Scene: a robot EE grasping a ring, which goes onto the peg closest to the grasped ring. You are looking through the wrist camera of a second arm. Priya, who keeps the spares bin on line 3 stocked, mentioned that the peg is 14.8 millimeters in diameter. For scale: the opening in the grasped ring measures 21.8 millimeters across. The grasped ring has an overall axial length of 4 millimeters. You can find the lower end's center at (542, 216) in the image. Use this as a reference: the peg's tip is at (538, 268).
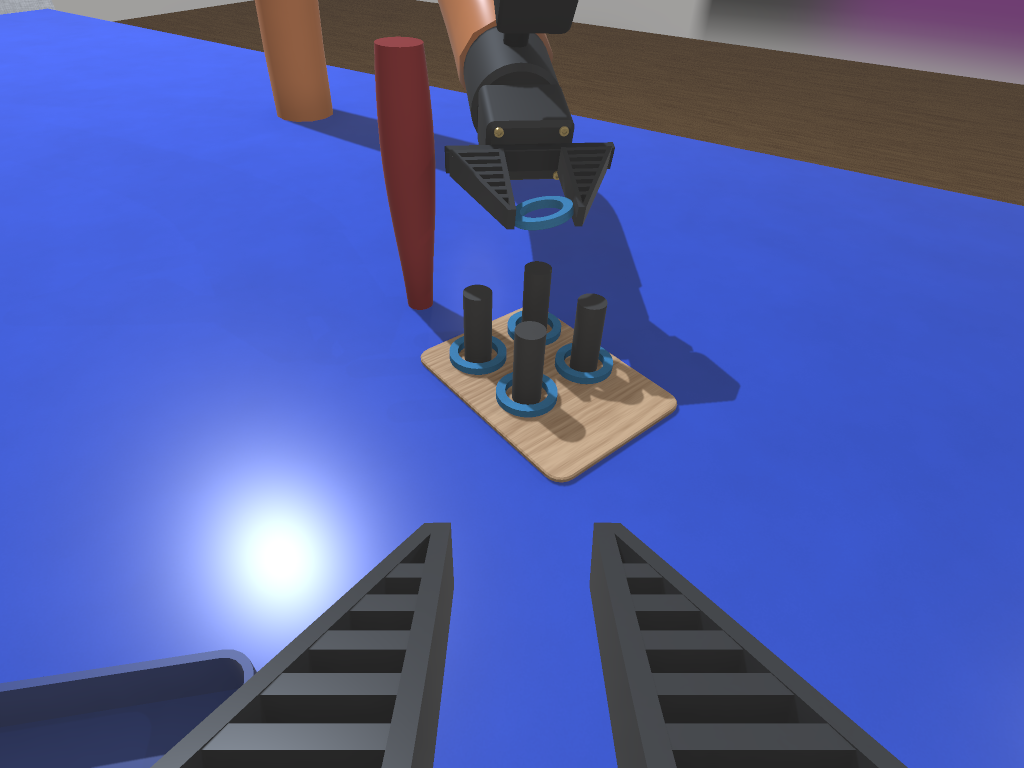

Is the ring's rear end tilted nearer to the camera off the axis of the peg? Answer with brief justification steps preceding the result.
If it were straight, the ring would be seen about 65° from end-on
It's seen about 68° from end-on
Its rear end leans 68 - 65 = 3° further from the camera, so its lower end points nearer to the camera
=> No
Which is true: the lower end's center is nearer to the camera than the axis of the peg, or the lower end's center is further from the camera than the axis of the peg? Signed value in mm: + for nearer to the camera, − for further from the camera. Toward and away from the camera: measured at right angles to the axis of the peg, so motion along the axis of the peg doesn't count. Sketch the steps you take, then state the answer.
Lower end at (542, 216), peg at (538, 268)
Gap along the axis ≈ 29.8 mm
Pushed straight on, it lands at (539, 269)
Its miss has a component of 1.7 px nearer to the camera
Scale that way ≈ 0.95 px/mm
Offset = 1.7 / 0.95 = 1.8 mm
=> 1.8
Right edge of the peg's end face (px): (552, 268)
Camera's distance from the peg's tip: 31.9 cm
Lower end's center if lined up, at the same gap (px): (541, 215)
